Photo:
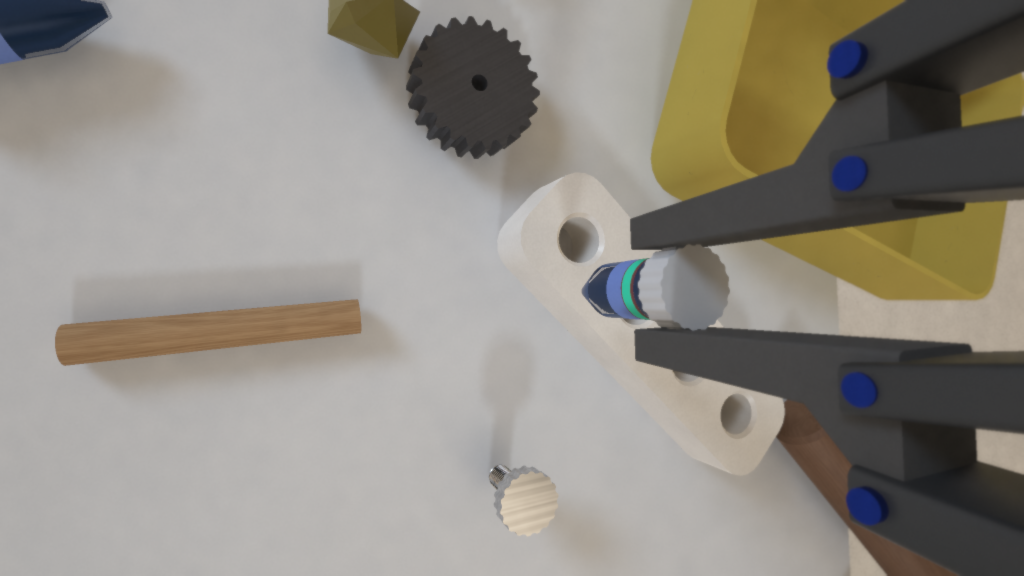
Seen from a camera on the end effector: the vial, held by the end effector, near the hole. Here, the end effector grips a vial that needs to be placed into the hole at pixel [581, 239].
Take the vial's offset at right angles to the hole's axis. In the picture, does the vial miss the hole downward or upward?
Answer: It misses downward in the picture.
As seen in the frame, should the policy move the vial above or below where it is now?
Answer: Above
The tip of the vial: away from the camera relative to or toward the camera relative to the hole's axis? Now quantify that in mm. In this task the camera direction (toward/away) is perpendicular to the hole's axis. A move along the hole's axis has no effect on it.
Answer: Toward, 9.9 mm
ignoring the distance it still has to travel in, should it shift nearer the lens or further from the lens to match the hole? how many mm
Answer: further from the lens, 9.9 mm
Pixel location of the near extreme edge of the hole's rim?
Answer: [560, 241]
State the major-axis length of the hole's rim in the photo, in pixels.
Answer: 47 px
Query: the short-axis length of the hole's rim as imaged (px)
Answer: 40 px
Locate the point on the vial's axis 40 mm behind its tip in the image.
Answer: [678, 287]
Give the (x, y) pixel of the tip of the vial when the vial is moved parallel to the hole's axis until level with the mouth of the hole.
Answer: [561, 292]
